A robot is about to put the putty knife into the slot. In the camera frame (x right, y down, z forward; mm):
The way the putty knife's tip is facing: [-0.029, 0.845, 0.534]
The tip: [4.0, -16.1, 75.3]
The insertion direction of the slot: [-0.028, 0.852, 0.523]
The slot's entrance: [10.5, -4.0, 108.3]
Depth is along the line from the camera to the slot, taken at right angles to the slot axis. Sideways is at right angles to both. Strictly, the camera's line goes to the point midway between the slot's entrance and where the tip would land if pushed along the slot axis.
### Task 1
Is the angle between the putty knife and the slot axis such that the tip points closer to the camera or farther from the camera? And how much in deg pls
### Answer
0.7 degrees farther
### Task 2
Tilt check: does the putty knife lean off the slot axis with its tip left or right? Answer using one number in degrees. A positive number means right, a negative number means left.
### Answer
-0.1
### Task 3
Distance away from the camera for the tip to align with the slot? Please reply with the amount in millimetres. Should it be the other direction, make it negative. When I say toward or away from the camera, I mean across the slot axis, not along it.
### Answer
22.5
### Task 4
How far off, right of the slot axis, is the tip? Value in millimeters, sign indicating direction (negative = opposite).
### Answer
-5.1
